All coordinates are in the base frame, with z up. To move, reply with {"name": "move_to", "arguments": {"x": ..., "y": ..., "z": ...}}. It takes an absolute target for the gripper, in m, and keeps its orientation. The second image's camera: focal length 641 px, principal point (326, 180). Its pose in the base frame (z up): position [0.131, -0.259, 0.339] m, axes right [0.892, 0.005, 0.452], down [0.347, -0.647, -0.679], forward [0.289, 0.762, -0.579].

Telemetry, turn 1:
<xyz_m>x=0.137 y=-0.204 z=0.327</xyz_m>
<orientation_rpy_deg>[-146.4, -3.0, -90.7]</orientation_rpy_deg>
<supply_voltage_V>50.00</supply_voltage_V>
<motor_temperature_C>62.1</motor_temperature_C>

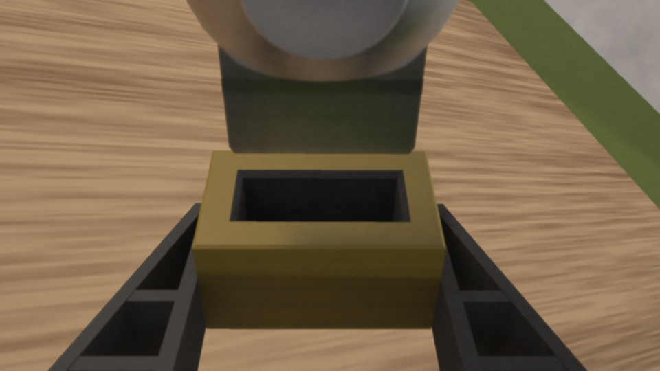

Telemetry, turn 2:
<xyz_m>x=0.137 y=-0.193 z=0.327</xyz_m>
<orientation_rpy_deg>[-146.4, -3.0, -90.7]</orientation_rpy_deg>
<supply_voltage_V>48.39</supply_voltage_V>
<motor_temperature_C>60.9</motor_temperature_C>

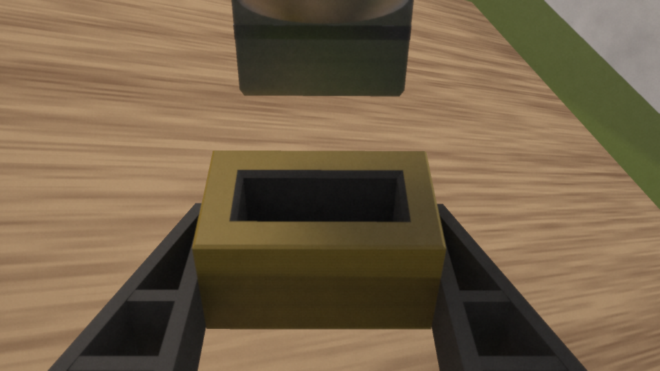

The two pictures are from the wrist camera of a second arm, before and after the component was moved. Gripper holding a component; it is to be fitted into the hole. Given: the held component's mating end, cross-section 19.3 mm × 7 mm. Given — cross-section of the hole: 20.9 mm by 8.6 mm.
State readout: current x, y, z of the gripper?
x=0.137 y=-0.193 z=0.327
